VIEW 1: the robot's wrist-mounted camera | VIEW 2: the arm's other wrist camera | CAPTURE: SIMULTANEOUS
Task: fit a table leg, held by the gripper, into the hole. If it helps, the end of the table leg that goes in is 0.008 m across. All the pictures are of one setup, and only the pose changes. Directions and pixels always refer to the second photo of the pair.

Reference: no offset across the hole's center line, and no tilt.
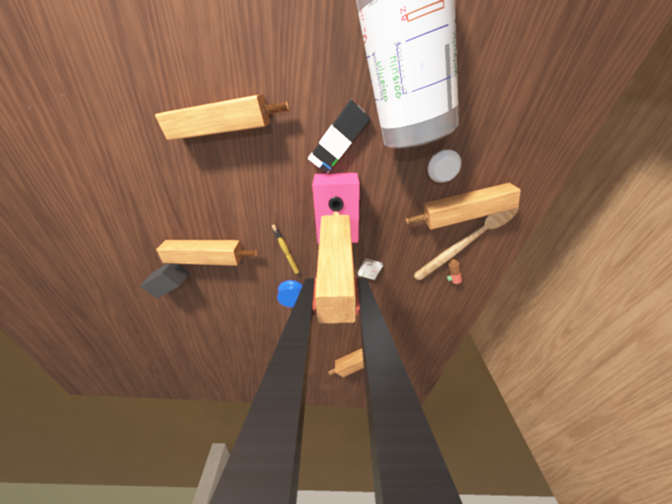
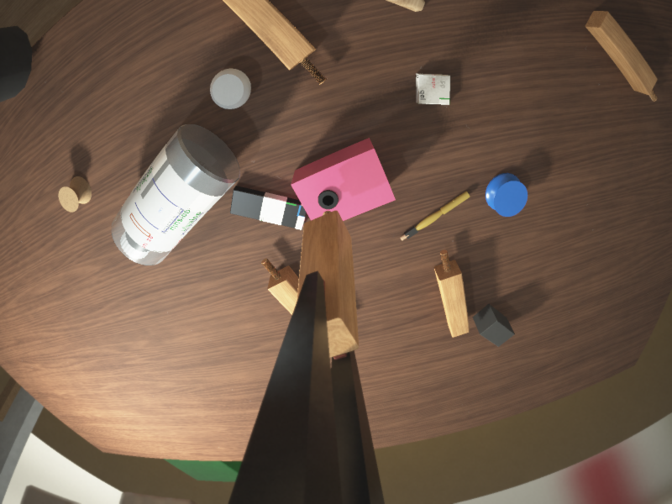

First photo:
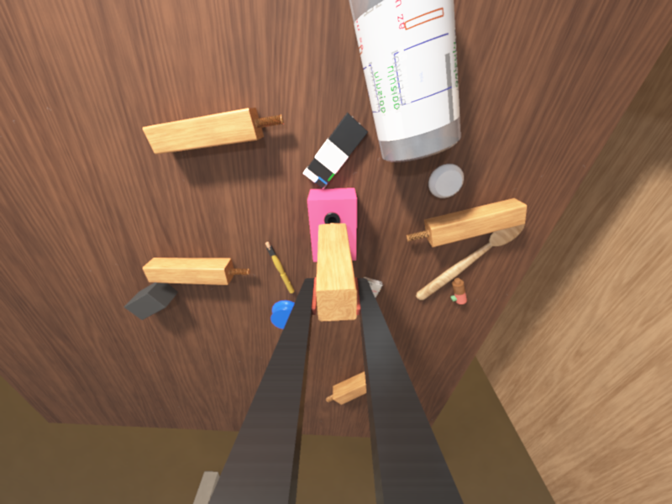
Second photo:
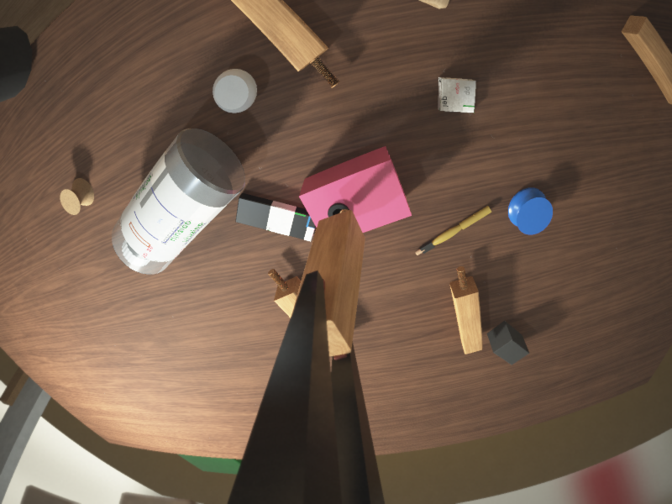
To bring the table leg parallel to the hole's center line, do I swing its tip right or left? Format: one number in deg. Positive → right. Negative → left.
-4

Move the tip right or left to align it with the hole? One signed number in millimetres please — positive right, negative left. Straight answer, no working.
-4.7

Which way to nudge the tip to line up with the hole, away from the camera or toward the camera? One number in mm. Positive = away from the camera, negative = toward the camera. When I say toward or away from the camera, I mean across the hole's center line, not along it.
2.4

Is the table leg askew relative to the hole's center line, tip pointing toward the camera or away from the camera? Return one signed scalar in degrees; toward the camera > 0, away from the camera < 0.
0

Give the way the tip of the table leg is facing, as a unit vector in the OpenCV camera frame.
[0.13, -0.59, 0.80]

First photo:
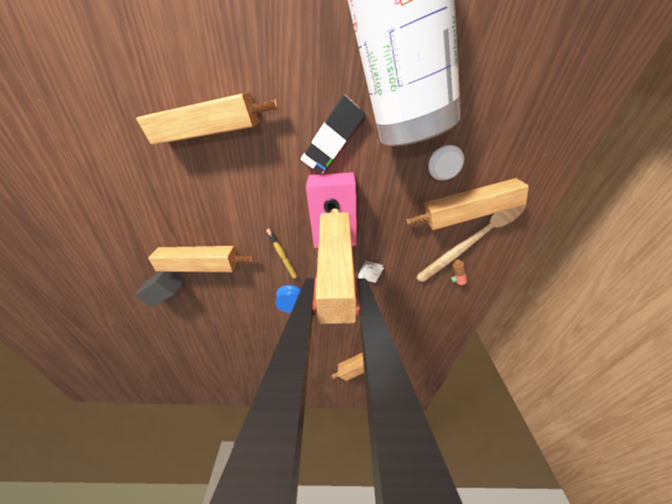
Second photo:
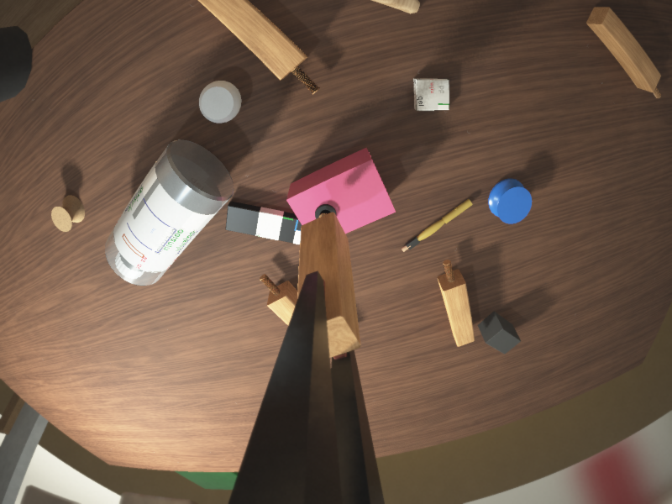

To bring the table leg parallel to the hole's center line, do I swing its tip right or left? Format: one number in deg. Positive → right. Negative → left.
1

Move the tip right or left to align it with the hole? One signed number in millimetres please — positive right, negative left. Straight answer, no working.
1.1

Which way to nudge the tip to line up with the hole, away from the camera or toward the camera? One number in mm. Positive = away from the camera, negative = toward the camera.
3.4

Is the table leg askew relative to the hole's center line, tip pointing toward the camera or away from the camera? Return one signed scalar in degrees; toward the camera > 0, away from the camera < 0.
-1

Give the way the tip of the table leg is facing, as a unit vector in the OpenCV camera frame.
[-0.03, -0.56, 0.83]

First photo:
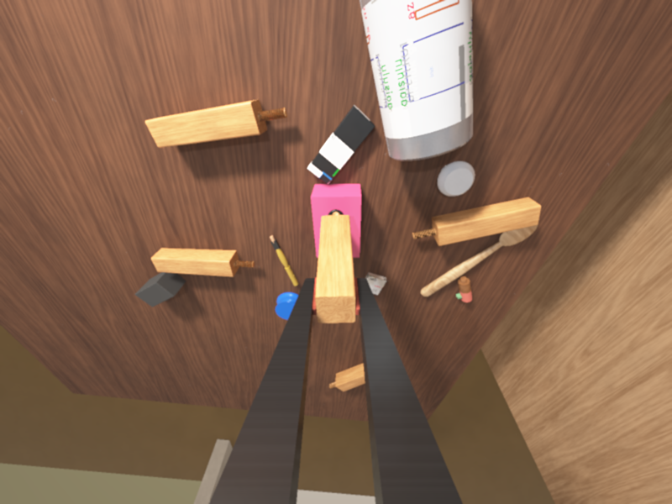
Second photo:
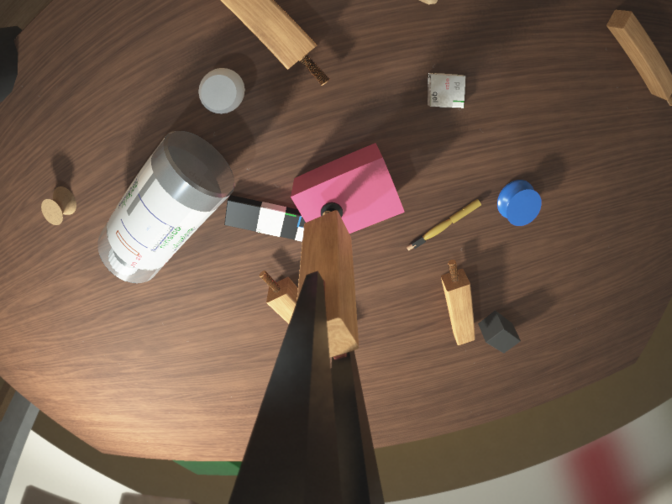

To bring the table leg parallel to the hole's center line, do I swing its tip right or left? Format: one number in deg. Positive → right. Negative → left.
-1

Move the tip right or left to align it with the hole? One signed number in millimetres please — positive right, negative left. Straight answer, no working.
2.7

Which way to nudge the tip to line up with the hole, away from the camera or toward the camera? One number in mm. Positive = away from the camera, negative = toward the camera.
-0.9

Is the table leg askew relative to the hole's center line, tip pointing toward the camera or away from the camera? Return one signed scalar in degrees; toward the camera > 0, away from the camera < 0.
-2

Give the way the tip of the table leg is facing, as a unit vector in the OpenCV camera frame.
[0.00, -0.58, 0.82]

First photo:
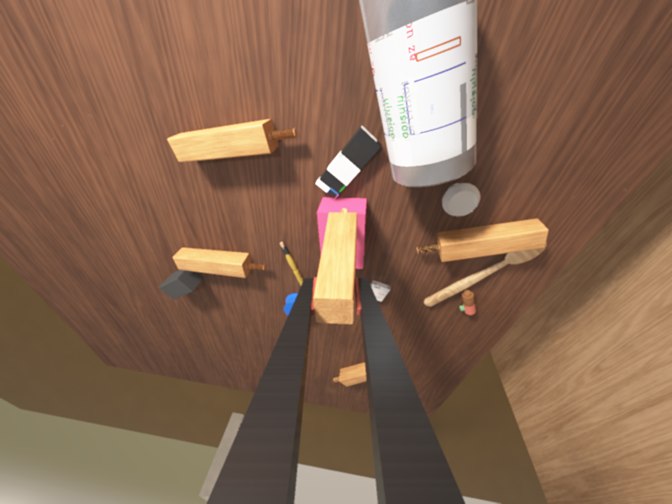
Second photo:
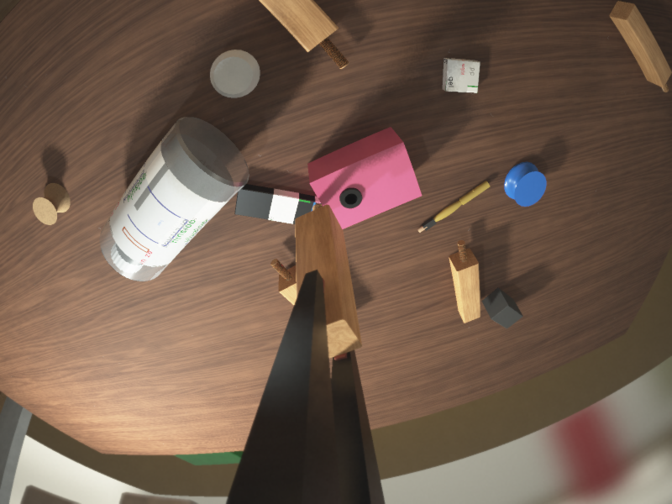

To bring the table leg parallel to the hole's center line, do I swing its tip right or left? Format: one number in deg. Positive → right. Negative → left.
-1

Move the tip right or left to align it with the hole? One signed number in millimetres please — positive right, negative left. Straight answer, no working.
24.7

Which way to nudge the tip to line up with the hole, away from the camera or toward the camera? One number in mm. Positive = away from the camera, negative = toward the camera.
-1.4

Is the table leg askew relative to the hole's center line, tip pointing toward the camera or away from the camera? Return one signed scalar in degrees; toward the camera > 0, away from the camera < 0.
-3

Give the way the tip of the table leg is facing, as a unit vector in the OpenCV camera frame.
[-0.07, -0.62, 0.78]

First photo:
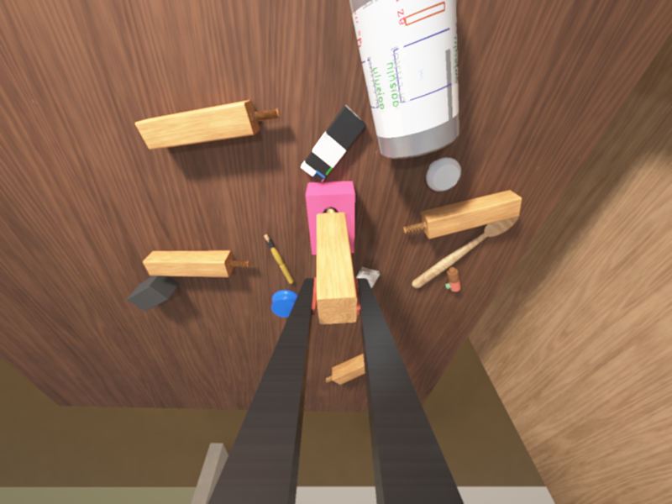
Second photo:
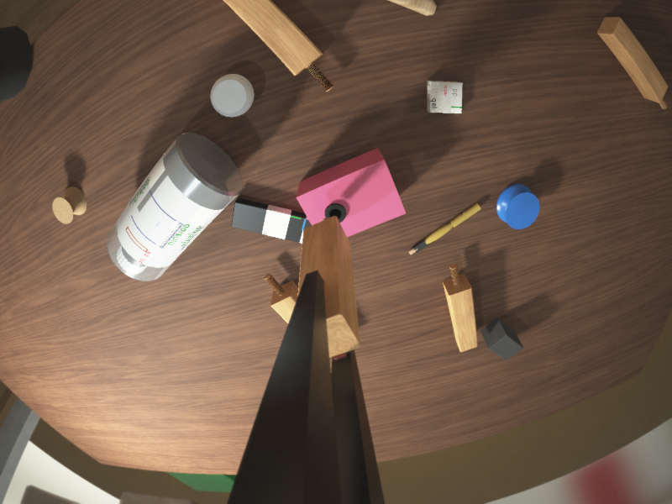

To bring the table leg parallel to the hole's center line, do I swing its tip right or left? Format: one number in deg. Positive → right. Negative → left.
0

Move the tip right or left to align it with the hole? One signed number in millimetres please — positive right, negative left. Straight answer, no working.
6.6

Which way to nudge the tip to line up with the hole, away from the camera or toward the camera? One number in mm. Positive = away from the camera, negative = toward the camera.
-2.5

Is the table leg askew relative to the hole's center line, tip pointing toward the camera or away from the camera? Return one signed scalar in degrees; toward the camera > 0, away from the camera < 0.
-2

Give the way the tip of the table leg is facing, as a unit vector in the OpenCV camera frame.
[-0.01, -0.53, 0.85]
